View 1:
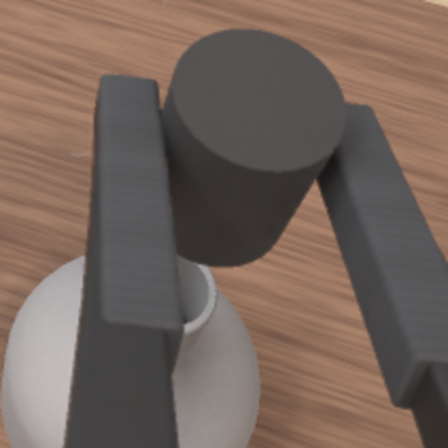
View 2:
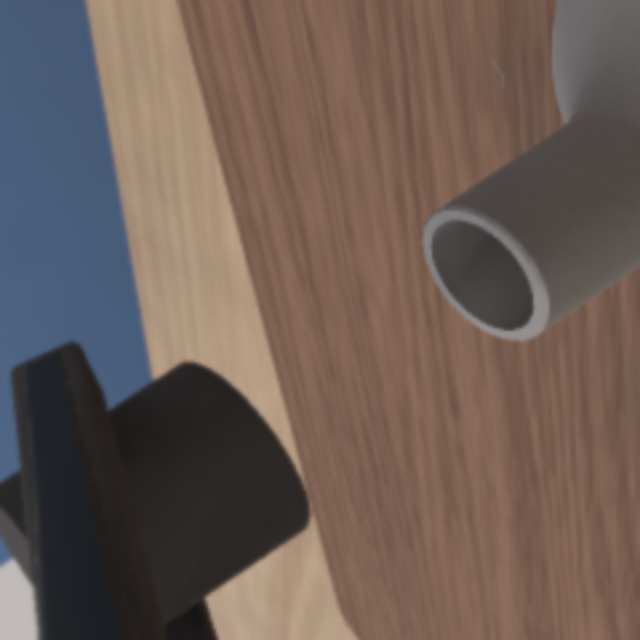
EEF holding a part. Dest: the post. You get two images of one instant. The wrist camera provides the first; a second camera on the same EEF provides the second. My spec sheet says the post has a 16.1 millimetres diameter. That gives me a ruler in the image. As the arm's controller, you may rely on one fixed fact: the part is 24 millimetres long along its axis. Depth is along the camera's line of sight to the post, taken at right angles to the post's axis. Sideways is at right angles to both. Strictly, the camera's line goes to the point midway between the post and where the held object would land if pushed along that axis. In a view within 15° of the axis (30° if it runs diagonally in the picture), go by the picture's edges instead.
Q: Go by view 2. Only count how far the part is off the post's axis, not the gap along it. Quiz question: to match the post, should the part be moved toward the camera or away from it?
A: Away from it
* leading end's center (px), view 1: [211, 200]
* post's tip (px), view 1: [169, 287]
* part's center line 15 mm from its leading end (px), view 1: [238, 140]
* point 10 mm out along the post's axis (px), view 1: [182, 260]
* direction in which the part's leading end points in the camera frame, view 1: [-0.08, 0.60, 0.80]
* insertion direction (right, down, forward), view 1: [-0.08, 0.60, 0.80]
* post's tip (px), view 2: [480, 275]
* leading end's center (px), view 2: [241, 445]
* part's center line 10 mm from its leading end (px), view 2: [159, 500]
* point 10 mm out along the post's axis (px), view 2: [400, 329]
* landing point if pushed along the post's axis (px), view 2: [489, 279]
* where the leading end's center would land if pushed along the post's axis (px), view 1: [168, 293]
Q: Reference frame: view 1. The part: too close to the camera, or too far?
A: Too close
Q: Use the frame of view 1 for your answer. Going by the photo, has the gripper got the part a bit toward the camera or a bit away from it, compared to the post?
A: A bit toward the camera, 1.1 mm.
